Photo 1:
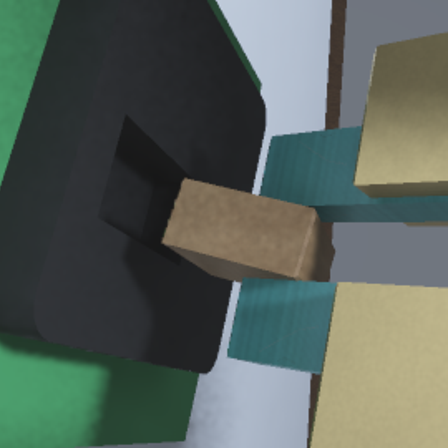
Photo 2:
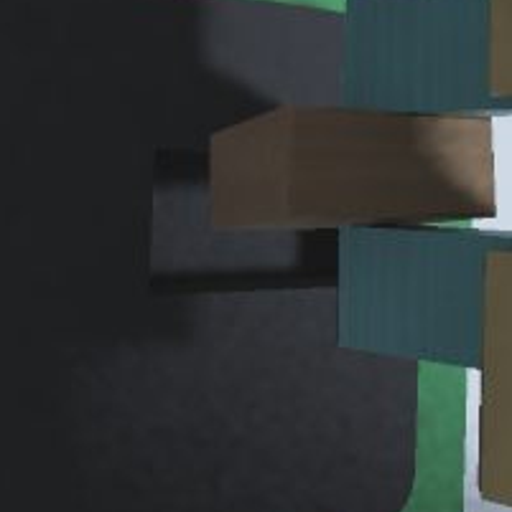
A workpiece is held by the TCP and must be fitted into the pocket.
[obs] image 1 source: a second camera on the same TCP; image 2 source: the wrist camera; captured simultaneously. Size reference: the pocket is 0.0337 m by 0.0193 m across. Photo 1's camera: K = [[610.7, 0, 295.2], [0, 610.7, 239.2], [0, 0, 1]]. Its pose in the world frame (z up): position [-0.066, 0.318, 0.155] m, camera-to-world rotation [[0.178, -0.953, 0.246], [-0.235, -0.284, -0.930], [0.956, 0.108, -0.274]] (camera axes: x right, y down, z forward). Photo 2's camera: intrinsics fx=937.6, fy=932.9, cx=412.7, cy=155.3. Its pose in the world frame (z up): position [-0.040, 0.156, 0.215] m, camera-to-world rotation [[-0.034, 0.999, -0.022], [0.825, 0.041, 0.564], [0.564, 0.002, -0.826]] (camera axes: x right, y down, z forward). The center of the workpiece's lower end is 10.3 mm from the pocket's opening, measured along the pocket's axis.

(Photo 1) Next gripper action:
Tilt the workpiece's back end 7 degrees up in the image, pivoting on its leading end. Shift the workpiece 5.4 mm up in the image. Then push it straight in.
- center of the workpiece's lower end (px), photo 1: [196, 230]
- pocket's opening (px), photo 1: [155, 198]
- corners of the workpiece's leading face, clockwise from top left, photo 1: [181, 181], [224, 223], [208, 271], [161, 239]
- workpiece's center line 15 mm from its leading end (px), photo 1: [269, 249]
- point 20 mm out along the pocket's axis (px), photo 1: [249, 207]
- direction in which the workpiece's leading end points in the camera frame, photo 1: [-0.94, -0.23, 0.25]
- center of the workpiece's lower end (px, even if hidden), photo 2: [305, 184]
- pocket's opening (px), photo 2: [269, 221]
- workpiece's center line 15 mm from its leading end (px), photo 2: [358, 172]
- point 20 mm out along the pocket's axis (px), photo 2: [340, 231]
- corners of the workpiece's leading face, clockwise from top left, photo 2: [212, 140], [386, 146], [389, 223], [213, 226]
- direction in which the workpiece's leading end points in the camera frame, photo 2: [-0.52, 0.12, 0.85]
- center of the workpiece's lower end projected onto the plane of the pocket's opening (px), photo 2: [271, 182]
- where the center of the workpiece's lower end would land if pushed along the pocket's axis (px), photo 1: [148, 225]
